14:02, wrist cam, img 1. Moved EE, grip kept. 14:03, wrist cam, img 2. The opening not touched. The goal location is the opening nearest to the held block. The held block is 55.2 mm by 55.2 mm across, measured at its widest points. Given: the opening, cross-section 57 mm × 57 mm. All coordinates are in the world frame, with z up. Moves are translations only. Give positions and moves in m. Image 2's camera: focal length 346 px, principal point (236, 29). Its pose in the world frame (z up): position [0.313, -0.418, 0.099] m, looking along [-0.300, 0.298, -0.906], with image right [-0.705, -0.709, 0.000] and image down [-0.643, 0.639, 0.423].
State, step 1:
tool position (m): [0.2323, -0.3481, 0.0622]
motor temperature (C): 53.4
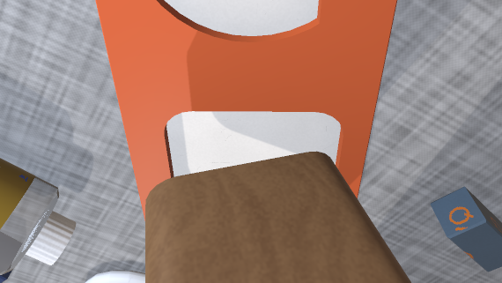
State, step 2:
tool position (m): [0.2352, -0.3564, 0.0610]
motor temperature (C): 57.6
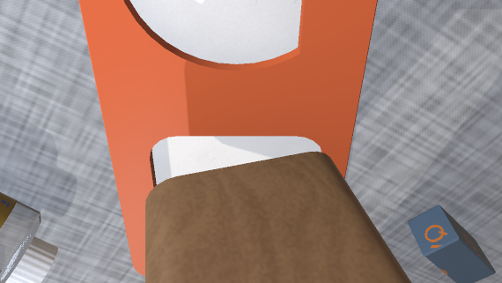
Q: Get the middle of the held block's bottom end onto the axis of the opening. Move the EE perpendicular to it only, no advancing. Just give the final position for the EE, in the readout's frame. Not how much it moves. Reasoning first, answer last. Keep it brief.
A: Now at [0.2352, -0.3564, 0.0610]
Move by [-0.0016, 0.0048, 0.0000]
x: 0.2352 - 0.0016 = 0.2336
y: -0.3564 + 0.0048 = -0.3516
z: 0.0610 + 0.0000 = 0.0610
Answer: [0.2336, -0.3516, 0.0610]

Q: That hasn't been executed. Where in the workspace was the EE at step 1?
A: [0.2323, -0.3481, 0.0622]

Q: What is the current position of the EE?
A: [0.2352, -0.3564, 0.0610]
